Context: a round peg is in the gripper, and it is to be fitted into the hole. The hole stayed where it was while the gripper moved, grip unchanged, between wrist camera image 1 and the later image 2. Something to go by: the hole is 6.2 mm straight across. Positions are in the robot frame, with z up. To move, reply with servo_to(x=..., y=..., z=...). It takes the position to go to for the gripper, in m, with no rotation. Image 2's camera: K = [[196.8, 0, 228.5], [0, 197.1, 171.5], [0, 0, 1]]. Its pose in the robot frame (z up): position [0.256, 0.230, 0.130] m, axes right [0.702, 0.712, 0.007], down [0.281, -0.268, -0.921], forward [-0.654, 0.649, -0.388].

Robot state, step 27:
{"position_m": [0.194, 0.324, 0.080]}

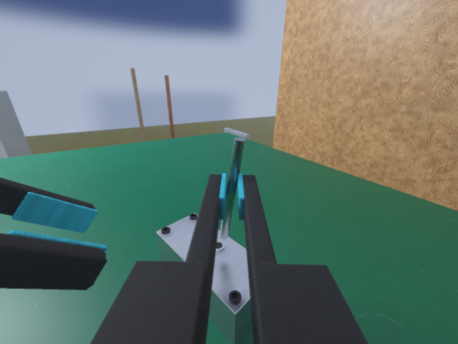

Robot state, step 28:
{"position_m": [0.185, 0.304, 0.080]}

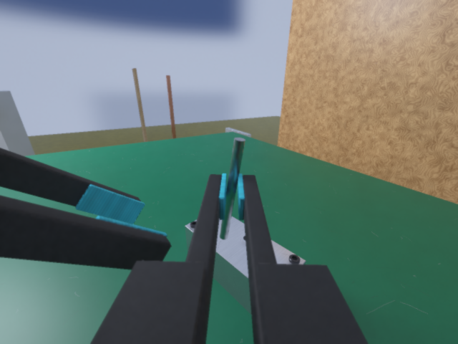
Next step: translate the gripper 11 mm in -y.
servo_to(x=0.185, y=0.293, z=0.080)
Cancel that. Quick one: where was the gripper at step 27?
[0.194, 0.324, 0.080]
